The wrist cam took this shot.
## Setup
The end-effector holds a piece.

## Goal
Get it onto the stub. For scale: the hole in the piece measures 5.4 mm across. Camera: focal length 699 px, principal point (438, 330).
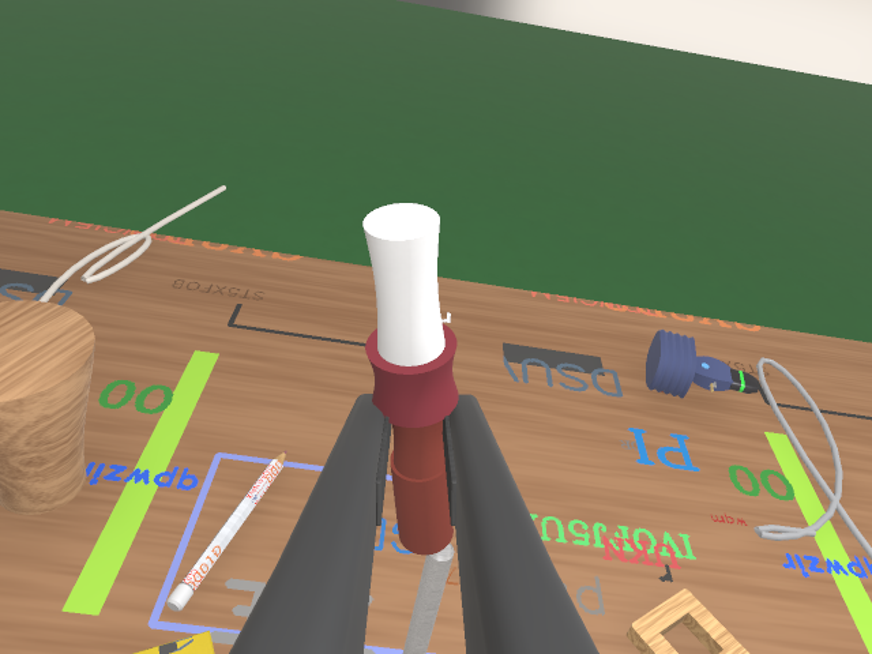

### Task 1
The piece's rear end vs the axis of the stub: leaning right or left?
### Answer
left
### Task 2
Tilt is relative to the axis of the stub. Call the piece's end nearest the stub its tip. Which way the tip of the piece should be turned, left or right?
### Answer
It should be turned to the left.
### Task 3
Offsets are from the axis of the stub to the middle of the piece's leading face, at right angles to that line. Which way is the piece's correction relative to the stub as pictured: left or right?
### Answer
Right
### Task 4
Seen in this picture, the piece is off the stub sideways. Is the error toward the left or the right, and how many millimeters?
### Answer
Toward the left, 3.7 mm
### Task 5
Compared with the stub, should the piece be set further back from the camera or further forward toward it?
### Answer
Further forward
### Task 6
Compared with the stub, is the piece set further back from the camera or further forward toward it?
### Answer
Further back
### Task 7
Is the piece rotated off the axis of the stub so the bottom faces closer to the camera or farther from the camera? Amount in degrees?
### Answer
farther, 2.9°
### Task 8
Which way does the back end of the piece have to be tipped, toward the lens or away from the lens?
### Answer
Away from the lens
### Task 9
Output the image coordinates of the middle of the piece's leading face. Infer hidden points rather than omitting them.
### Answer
(426, 532)
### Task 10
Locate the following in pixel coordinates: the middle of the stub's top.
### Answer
(441, 547)
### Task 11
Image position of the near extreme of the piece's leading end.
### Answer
(420, 555)
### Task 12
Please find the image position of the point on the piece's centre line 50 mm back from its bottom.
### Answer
(409, 328)
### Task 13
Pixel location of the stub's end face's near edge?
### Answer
(439, 555)
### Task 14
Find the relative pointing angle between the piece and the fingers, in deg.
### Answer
65.2°
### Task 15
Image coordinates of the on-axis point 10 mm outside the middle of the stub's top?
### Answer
(450, 515)
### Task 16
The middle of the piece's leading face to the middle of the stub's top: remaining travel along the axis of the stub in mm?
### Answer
1.7 mm
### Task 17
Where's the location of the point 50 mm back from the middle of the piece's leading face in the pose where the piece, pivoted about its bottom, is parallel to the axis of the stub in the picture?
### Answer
(473, 328)
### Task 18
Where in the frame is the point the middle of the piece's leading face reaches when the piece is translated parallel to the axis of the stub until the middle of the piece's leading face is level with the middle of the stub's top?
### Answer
(424, 537)
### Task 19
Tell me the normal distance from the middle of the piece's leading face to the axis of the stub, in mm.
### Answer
3.9 mm
